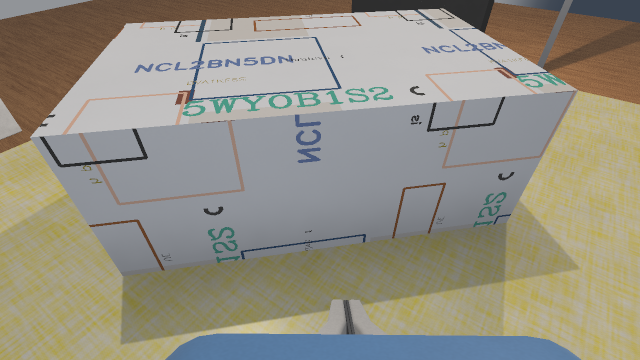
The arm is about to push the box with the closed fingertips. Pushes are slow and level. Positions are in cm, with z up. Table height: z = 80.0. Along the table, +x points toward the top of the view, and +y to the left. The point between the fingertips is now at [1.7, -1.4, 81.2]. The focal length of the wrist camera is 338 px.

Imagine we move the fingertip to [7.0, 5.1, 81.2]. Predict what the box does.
It slides, and turns clockwise by about 15° (seen from above).
